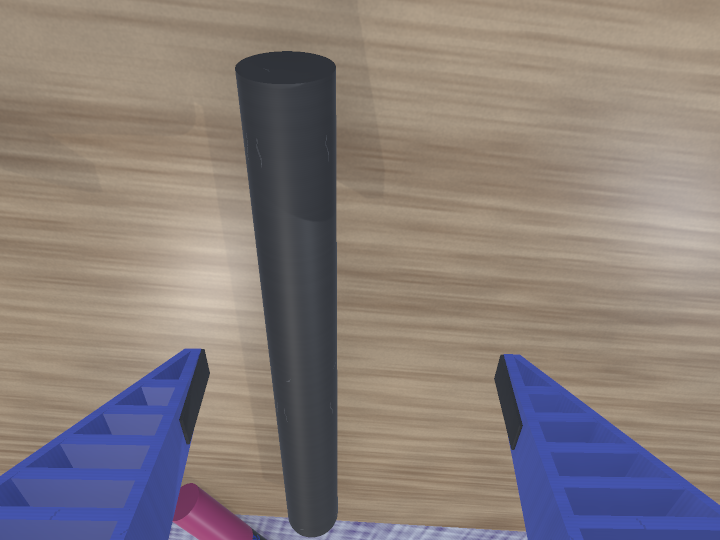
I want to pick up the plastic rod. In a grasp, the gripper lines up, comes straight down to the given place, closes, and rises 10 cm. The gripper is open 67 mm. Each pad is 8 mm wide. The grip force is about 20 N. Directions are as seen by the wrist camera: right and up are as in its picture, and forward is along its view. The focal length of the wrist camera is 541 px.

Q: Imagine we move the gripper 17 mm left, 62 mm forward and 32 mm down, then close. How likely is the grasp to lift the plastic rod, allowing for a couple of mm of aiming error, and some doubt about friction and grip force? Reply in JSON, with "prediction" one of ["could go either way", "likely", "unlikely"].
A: {"prediction": "likely"}

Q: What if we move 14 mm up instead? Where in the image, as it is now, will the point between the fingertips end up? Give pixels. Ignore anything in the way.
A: [352, 303]

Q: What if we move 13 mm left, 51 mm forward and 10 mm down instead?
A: [316, 368]
